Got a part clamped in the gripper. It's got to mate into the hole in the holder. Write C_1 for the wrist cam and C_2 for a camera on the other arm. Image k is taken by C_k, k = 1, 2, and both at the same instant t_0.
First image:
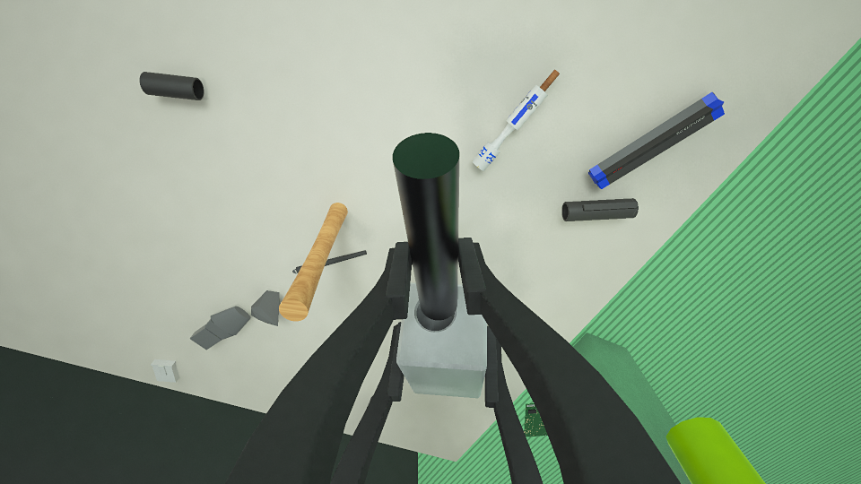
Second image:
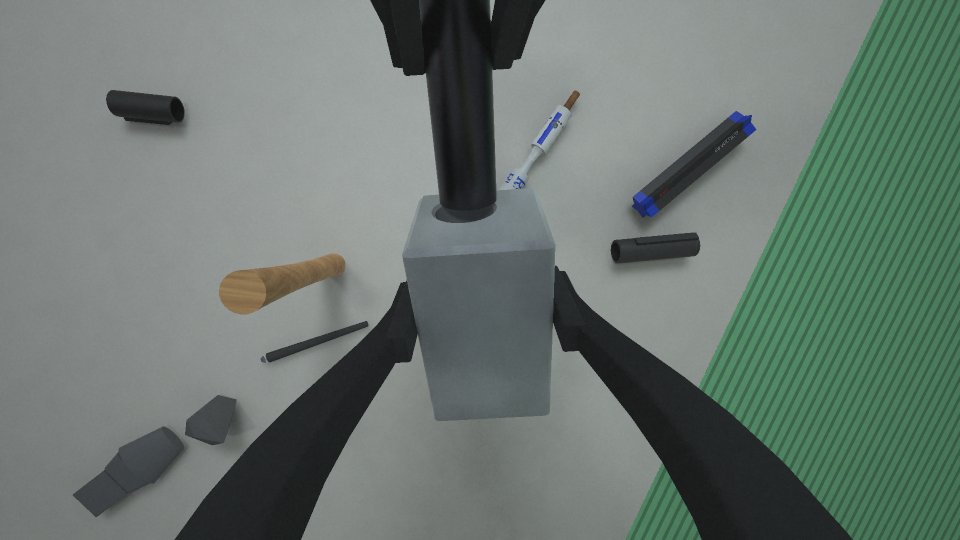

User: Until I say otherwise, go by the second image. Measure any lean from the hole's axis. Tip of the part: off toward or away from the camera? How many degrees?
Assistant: Toward, 1.5°

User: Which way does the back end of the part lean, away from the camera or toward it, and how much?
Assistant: Away from the camera, 1.5 degrees.

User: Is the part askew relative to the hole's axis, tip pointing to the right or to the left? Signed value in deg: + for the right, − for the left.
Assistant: -1.1

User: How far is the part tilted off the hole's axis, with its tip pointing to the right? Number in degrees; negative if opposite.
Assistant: -1.1

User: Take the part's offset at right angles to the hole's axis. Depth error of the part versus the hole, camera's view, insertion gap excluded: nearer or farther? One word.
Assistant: farther

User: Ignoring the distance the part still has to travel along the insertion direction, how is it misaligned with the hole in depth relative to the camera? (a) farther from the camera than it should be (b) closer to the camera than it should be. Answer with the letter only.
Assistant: a

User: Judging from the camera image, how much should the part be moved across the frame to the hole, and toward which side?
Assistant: 1.4 mm toward the left

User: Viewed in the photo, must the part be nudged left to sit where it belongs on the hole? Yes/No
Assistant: Yes

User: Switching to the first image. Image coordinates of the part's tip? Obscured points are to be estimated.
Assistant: x=438, y=302

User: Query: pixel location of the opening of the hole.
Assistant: x=435, y=311

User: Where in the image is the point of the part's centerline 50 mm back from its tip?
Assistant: x=433, y=238

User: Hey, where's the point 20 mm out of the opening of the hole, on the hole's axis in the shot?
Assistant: x=432, y=292

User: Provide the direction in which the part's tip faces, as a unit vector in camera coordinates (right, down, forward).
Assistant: [0.06, 0.57, 0.82]

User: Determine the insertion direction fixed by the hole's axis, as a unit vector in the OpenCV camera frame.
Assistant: [0.08, 0.55, 0.83]

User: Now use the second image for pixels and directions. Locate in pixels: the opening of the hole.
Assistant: x=464, y=208

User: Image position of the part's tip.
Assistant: x=468, y=199

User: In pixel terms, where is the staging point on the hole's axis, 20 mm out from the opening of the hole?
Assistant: x=457, y=138

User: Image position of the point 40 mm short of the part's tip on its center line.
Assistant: x=457, y=44

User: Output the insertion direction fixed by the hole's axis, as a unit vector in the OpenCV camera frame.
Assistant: [0.07, 0.85, 0.53]

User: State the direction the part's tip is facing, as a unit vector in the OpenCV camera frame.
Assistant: [0.05, 0.86, 0.50]

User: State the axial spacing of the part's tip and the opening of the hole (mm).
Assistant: 1.2 mm

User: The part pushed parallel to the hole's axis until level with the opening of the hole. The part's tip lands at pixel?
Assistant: x=468, y=203

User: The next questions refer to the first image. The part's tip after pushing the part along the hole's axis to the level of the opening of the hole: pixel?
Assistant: x=438, y=303
